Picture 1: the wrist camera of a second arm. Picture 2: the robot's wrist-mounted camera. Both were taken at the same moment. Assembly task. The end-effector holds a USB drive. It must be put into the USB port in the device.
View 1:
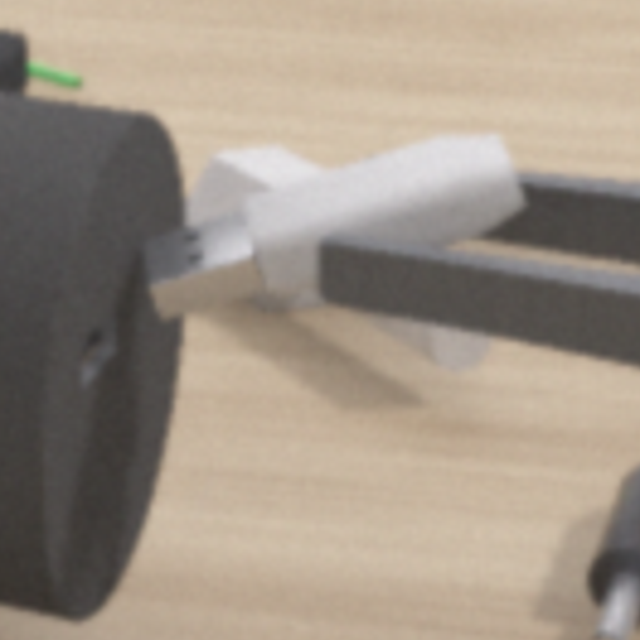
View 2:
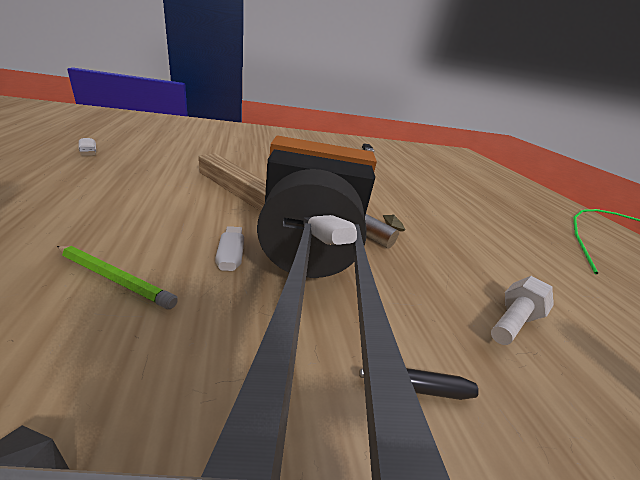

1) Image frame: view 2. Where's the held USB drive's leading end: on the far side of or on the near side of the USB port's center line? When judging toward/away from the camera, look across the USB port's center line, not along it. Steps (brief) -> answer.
View 2: leading end at (315, 221), USB port at (295, 223)
View 1: leading end at (150, 281), USB port at (100, 346)
Let g be the gap along the axis, d the offset away from view 2's camera, and s the offset to the right in view 2
s ≈ 9.5 mm
In view 2 it looks -3.6 mm out along the axis: 0.49 g + 0.87 d - 0.05 s = -3.6
In view 1 it looks 4.4 mm out along the axis: 0.97 g + 0.09 d + 0.24 s = 4.4
Solving: g = 2.7 mm, d = -5.1 mm
So: Near side
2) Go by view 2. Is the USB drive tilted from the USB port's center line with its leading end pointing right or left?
Left
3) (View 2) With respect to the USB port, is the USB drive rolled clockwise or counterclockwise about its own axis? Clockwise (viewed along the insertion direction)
Counterclockwise
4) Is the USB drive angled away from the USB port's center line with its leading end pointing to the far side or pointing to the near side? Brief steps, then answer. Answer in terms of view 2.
Leading end at (315, 221)
30 mm back along its center line: (335, 231)
If it were straight, that would be at (311, 256)
The difference has a component of 24.1 px to the near side
At about 2.1 px/mm, that's 24.1 / 2.1 = 11.5 mm
Its tail end leans asin(11.5 / 30) = 23° that way, so its leading end points to the far side
So: Far side
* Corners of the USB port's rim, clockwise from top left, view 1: (117, 305), (115, 349), (81, 388), (83, 343)
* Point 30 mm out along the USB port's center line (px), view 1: (385, 396)
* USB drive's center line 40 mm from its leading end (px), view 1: (511, 170)
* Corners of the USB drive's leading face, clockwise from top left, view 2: (303, 217), (326, 215), (327, 224), (303, 226)
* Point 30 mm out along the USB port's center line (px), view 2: (287, 257)
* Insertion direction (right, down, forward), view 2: [0.05, -0.53, 0.85]
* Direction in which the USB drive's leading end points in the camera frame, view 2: [-0.28, -0.20, 0.94]
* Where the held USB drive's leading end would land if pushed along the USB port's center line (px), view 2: (315, 218)
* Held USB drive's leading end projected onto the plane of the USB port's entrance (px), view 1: (127, 277)
